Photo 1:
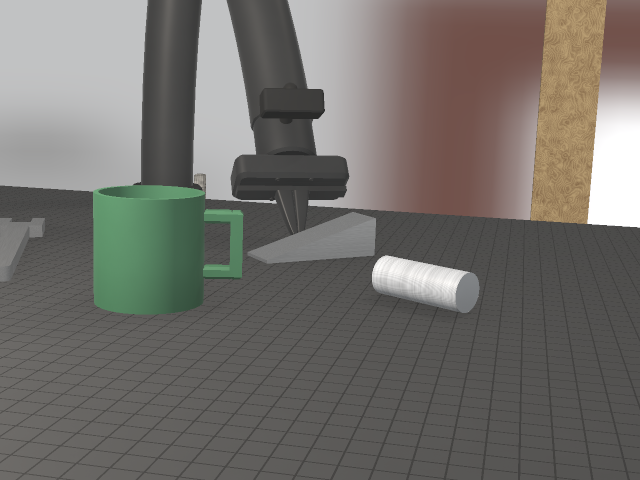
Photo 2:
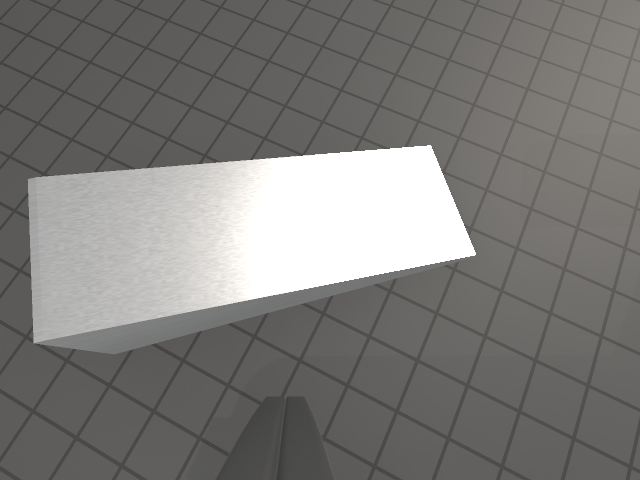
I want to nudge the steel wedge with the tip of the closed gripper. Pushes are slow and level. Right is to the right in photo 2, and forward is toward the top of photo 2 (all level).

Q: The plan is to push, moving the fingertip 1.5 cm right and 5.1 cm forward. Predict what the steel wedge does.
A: It slides, and turns counterclockwise by about 25° (seen from above).
